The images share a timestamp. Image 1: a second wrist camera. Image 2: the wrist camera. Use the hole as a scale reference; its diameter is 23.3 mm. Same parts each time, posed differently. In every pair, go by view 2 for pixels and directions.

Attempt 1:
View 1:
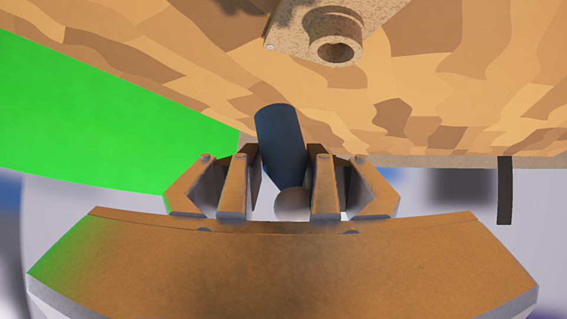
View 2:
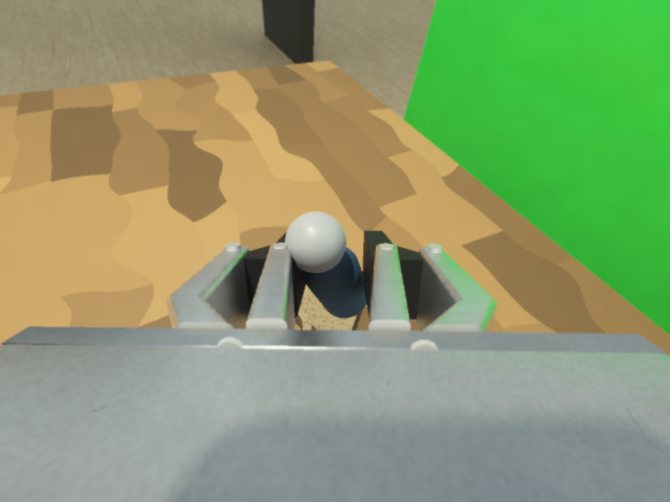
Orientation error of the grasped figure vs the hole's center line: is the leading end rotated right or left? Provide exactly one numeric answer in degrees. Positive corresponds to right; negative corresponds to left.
18
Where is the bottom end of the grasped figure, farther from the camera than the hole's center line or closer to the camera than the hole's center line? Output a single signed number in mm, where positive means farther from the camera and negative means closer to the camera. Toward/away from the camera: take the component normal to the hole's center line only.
-4.0
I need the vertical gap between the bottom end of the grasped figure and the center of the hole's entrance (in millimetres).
46.6

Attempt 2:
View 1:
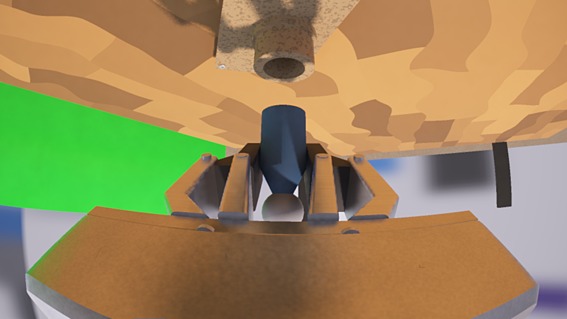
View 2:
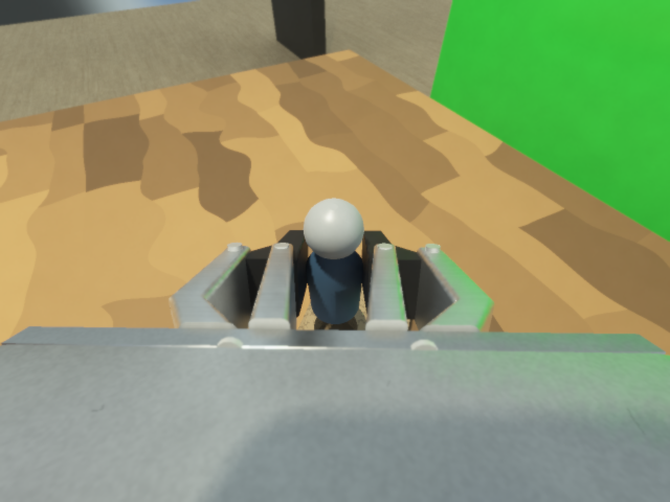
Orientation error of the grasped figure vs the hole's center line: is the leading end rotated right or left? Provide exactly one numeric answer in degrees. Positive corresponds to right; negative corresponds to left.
0
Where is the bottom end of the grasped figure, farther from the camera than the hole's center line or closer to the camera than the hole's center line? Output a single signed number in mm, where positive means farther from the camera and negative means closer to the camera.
0.0
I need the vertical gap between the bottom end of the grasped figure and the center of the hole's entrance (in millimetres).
26.4

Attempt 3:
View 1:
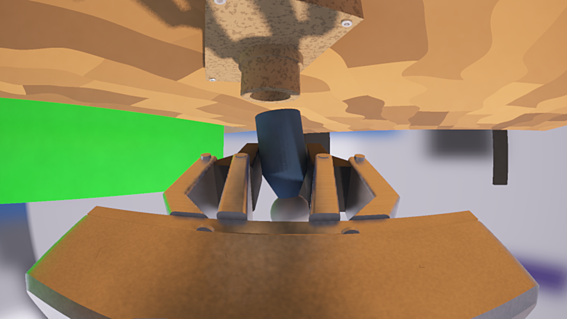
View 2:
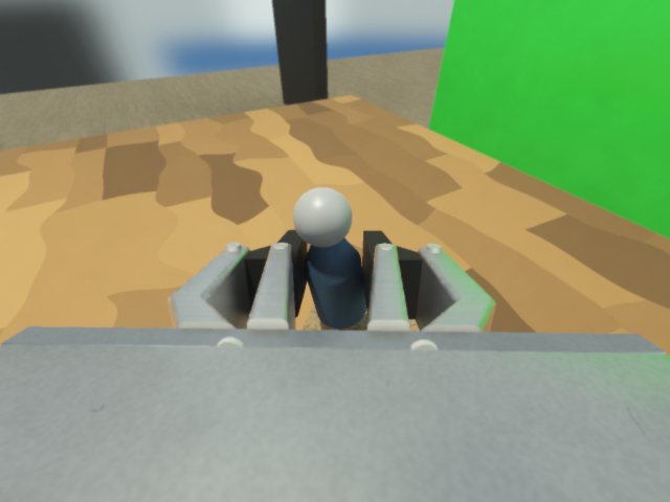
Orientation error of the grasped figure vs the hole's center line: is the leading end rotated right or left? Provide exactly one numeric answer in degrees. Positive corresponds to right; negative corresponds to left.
8
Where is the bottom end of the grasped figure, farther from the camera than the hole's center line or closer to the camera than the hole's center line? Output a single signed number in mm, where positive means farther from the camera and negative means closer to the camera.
-15.7
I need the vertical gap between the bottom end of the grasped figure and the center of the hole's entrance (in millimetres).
13.1

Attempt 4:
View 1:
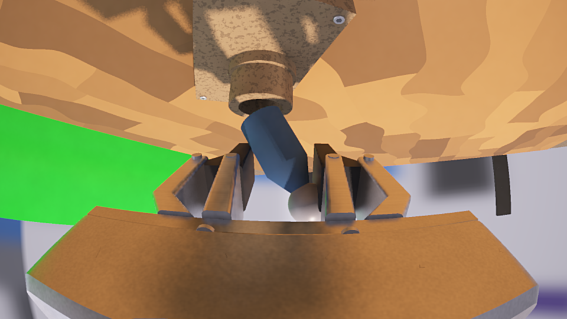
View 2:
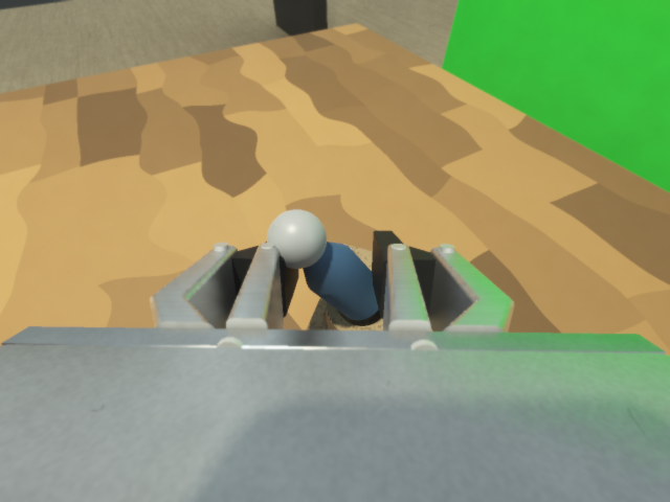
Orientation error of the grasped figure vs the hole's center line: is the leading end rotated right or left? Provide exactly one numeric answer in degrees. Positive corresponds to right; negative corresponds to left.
29
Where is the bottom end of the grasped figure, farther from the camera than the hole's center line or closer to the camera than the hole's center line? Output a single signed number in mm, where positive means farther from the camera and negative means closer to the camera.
0.0
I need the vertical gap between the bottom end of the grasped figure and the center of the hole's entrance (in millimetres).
5.9
